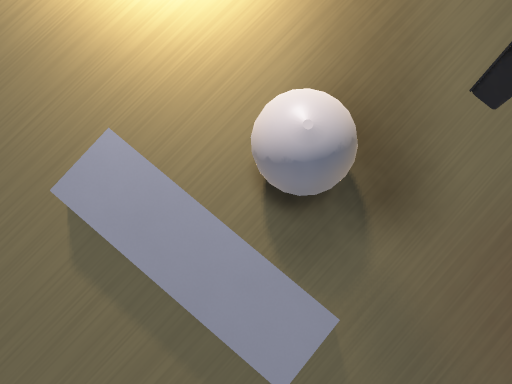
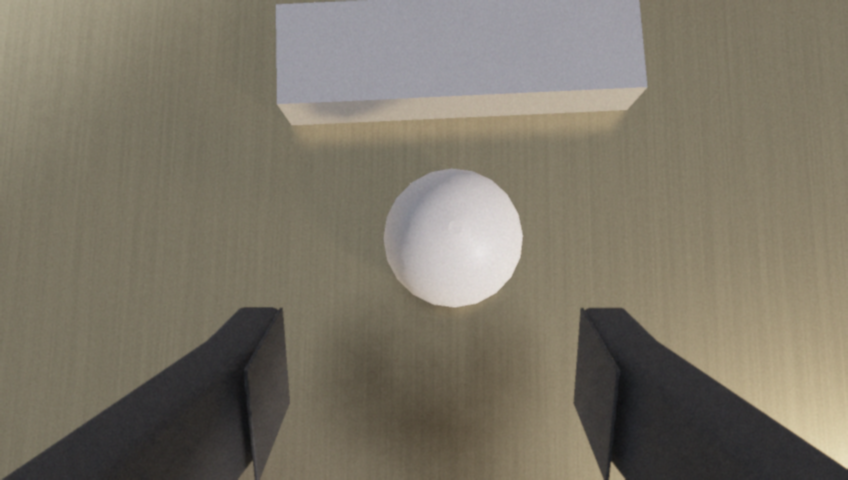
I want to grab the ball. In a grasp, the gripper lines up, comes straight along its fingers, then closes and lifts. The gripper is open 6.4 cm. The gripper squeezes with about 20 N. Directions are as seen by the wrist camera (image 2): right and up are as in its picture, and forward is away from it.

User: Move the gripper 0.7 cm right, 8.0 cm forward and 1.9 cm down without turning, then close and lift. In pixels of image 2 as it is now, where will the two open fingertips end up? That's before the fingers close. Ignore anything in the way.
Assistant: (358, 367) and (542, 367)

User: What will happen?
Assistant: The fingers miss it, and close on air.

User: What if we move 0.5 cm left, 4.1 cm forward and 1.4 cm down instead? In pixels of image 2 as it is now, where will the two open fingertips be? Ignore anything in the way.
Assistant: (300, 377) and (523, 377)

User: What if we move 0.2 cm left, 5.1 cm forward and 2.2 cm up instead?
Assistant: (318, 250) and (530, 250)

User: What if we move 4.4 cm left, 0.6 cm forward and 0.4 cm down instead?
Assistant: (100, 369) and (377, 369)

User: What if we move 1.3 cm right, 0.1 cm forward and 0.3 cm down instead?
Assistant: (346, 370) and (634, 371)

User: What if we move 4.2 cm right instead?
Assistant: (478, 356) and (769, 356)

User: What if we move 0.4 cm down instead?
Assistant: (286, 375) and (576, 376)

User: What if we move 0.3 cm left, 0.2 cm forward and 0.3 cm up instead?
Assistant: (273, 342) and (559, 342)
